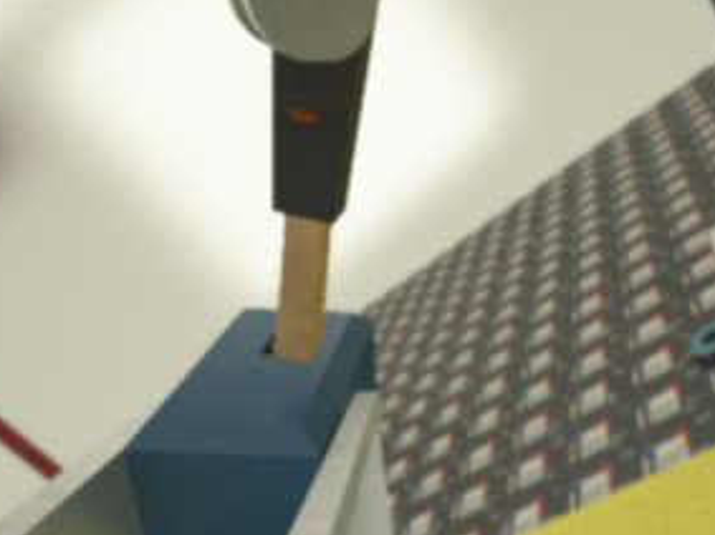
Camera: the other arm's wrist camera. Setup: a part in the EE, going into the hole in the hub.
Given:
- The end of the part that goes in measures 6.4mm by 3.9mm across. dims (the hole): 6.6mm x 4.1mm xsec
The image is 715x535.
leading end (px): [298, 349]
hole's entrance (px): [284, 343]
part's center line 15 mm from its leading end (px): [309, 215]
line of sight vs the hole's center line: 66.9°
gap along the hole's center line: 3.7 mm
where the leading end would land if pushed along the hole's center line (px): [301, 379]
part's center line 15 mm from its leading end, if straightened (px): [284, 213]
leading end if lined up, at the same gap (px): [281, 315]
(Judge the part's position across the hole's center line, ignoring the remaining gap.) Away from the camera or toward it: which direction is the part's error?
Toward the camera.
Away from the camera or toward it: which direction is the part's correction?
Away from the camera.
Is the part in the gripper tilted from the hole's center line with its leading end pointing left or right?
left
